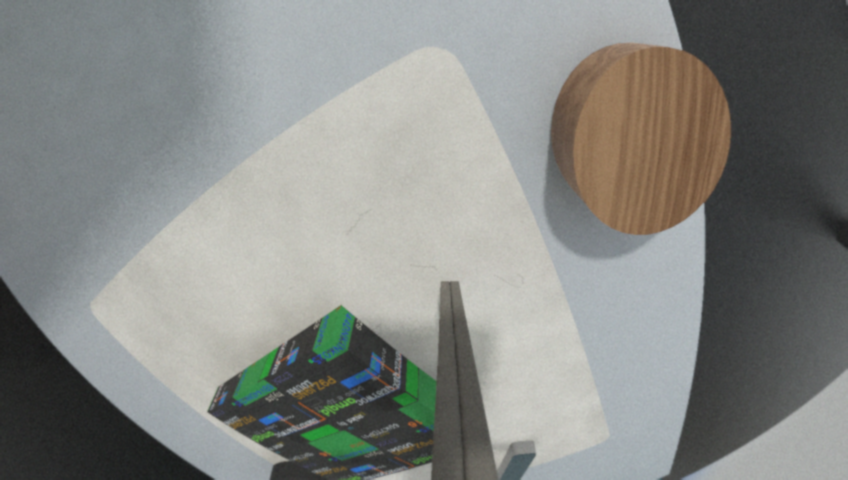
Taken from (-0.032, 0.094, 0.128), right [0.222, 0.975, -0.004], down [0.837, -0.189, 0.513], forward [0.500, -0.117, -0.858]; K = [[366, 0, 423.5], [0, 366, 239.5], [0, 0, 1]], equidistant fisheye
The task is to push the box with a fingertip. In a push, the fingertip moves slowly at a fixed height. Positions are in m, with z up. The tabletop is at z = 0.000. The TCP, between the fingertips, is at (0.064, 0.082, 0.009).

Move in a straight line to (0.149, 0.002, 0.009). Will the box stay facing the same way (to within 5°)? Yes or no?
Yes

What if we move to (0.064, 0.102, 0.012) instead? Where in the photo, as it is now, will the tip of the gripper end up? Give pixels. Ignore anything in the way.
(496, 286)

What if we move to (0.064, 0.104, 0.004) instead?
(498, 273)
